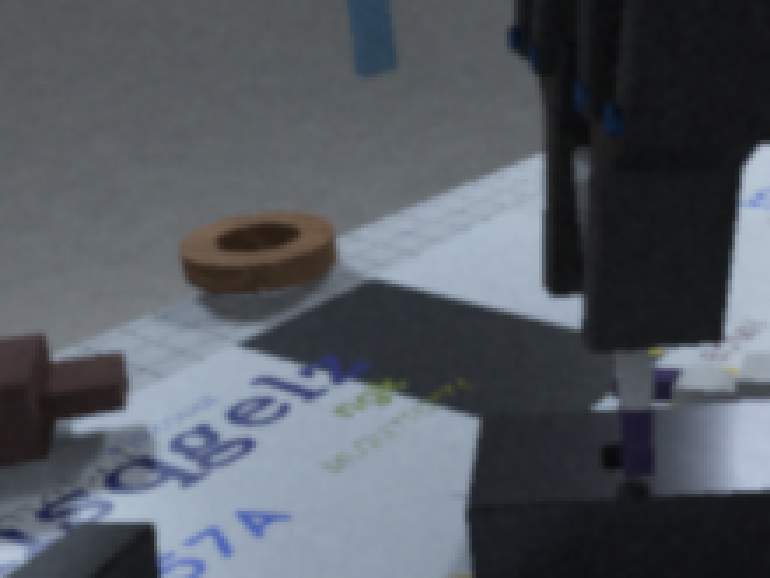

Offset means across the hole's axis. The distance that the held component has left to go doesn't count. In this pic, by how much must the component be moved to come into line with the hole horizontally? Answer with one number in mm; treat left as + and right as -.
+3 mm
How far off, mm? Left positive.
-3 mm
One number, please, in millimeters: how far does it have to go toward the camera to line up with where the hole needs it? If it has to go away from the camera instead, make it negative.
-8 mm
